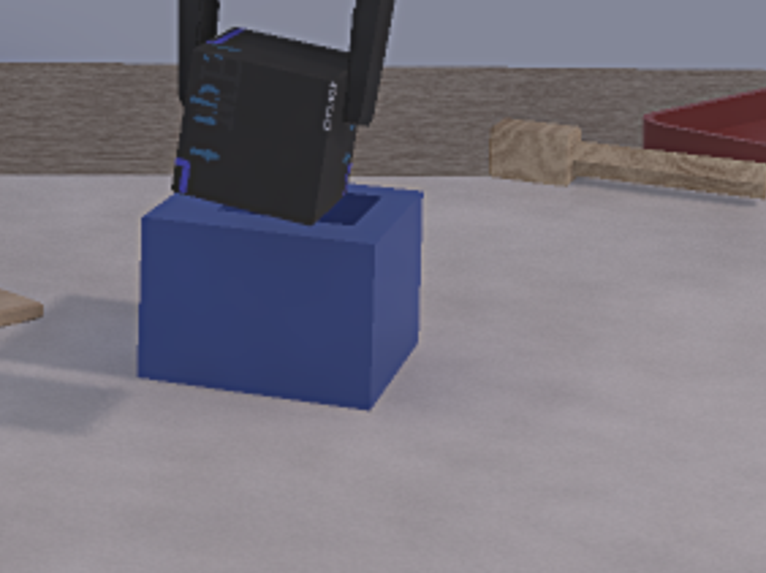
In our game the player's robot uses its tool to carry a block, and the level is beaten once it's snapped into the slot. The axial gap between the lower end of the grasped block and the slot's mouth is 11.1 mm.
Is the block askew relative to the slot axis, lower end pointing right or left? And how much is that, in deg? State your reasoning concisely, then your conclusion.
Lower end at (260, 194)
20 mm back along its center line: (277, 82)
If it were straight, that would be at (263, 80)
The difference has a component of 14.1 px right
At about 5.74 px/mm, that's 14.1 / 5.74 = 2.5 mm
Its back end leans asin(2.5 / 20) = 7° that way, so its lower end points left
=> left, 7 deg
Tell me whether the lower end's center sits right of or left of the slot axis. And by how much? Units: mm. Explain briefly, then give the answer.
Lower end at (260, 194), slot at (300, 203)
Gap along the axis ≈ 11.1 mm
Pushed straight in, it lands at (258, 257)
Its miss has a component of 41.0 px left
Scale that way ≈ 5.46 px/mm
Offset = 41.0 / 5.46 = 7.5 mm
=> left, 7.5 mm
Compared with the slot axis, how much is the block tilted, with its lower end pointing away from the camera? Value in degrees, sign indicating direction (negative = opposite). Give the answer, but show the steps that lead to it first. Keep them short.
If it were straight, the block would be seen about 77° from end-on
It's seen about 75° from end-on
Its back end leans 77 - 75 = 2° toward the camera, so its lower end points away from the camera
=> 2
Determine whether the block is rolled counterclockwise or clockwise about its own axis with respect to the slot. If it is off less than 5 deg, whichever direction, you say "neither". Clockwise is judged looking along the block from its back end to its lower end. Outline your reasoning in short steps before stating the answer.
Across its lower end, its midline runs from (194, 177) to (327, 211)
Matched to the slot, that would run from (194, 177) to (327, 210)
So it's rolled about 0°
=> neither
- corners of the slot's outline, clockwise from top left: (216, 210), (252, 182), (382, 196), (353, 226)
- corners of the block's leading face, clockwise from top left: (174, 192), (213, 164), (343, 196), (310, 226)
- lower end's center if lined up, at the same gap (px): (302, 145)
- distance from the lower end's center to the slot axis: 43.8 mm
